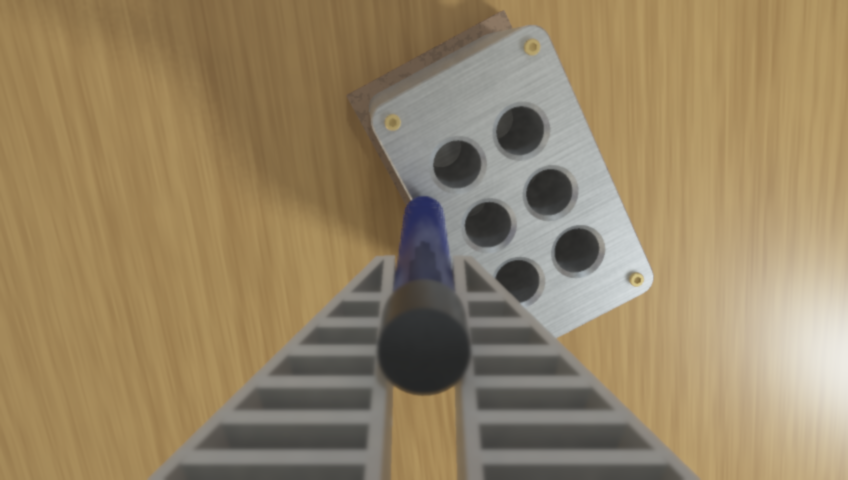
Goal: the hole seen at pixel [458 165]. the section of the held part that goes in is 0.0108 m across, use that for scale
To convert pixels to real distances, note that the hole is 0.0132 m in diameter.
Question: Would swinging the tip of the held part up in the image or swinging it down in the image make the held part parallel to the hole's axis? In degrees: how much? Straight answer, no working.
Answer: Up, 0.7°
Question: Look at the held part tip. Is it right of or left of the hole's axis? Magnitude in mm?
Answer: Left, 9.5 mm
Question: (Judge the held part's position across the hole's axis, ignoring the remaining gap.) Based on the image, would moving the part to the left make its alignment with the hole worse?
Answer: Yes
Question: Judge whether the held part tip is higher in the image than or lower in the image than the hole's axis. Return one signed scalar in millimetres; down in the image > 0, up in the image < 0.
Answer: 12.6
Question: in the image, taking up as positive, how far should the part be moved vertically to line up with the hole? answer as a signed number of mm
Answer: +12.6 mm
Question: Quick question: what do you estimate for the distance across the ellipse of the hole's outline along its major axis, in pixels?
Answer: 49 px
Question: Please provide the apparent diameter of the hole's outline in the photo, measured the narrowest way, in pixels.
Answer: 48 px
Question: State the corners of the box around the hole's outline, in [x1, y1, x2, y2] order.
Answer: [433, 140, 482, 189]
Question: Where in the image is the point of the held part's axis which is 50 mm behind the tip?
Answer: [423, 269]
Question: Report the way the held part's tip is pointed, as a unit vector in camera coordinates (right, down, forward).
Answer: [0.00, -0.25, 0.97]
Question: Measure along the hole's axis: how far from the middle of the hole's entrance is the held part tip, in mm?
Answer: Can't tell exactly from nearly end-on: about 0 to 18 mm. A side view would settle it.
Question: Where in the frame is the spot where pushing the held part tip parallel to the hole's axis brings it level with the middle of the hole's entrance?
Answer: [422, 212]
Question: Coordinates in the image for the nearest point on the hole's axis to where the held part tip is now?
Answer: [459, 167]
